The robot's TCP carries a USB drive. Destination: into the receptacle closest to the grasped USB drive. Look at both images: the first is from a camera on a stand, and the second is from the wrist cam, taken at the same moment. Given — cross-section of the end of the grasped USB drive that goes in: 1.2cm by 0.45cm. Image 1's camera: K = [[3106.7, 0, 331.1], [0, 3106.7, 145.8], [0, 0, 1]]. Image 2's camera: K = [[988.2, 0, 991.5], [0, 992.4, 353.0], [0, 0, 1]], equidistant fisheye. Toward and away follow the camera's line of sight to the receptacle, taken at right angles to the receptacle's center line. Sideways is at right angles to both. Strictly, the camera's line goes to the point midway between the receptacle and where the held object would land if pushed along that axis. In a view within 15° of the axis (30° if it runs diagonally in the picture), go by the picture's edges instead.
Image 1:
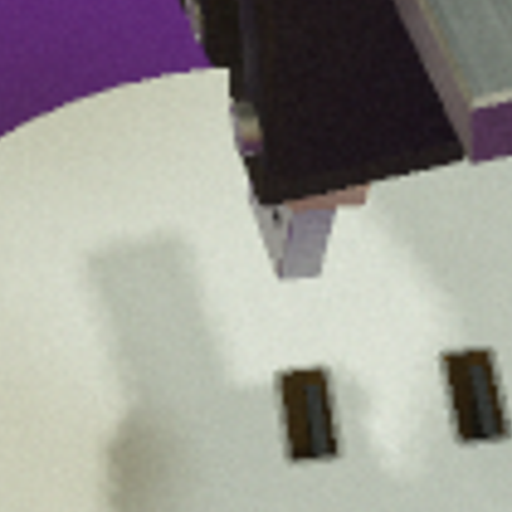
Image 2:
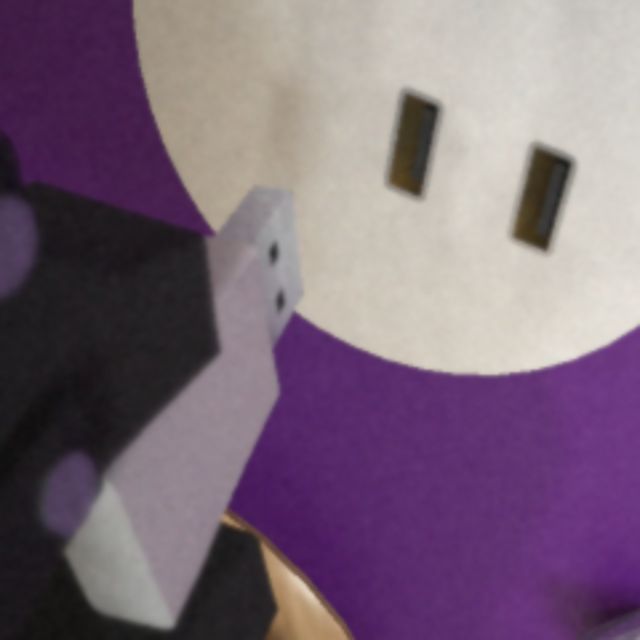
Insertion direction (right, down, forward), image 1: [0.04, 0.73, 0.68]
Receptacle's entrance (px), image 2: (412, 145)
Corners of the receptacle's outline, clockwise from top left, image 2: (405, 91), (439, 105), (421, 197), (388, 183)
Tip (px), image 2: (279, 240)
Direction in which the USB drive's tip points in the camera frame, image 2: [-0.17, -0.63, 0.76]
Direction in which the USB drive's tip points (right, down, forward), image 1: [-0.17, 0.71, 0.68]
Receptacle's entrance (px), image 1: (308, 414)
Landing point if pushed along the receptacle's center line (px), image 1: (294, 413)

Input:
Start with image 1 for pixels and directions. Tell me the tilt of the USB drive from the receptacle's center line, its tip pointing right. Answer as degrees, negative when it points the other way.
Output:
-12

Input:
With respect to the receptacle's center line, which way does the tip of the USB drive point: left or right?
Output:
Left

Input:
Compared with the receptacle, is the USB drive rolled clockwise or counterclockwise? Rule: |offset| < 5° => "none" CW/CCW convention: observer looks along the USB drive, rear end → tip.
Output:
Counterclockwise

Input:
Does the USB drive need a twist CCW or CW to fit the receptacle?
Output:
It needs a 9° twist CW.
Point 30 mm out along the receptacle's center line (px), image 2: (266, 267)
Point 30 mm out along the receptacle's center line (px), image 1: (295, 206)
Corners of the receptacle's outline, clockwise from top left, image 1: (278, 373), (324, 368), (337, 455), (291, 460)
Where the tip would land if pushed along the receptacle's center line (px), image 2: (403, 139)
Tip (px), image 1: (282, 236)

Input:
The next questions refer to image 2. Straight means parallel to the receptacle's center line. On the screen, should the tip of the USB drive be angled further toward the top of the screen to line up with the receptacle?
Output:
No

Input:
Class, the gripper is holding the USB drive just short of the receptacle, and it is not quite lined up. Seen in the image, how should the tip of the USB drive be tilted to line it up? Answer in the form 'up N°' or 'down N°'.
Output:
down 11°

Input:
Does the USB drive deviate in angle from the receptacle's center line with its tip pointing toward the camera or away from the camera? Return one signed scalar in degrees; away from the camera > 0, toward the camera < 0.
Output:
5

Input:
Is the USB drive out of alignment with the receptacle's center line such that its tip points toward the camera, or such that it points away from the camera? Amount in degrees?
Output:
Away, 5°
